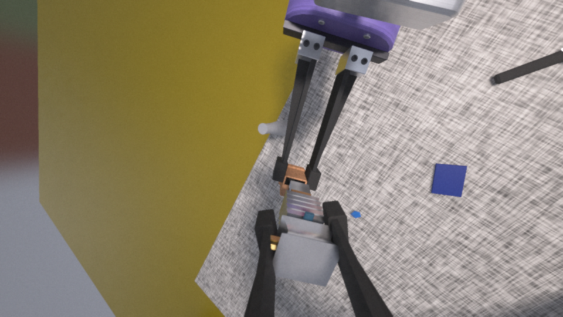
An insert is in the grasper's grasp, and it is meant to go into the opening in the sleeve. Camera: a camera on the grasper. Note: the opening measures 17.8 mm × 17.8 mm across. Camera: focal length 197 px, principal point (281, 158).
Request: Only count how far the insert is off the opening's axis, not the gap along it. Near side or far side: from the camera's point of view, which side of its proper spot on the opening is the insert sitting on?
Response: Near side
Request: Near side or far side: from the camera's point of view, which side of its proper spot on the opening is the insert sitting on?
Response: Near side
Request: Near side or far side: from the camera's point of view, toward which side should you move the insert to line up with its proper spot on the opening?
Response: Far side
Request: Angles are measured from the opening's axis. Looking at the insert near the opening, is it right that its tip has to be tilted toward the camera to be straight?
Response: No
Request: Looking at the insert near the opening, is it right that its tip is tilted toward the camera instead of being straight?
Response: Yes
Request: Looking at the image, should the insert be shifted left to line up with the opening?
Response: Yes
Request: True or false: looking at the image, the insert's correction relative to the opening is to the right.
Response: False
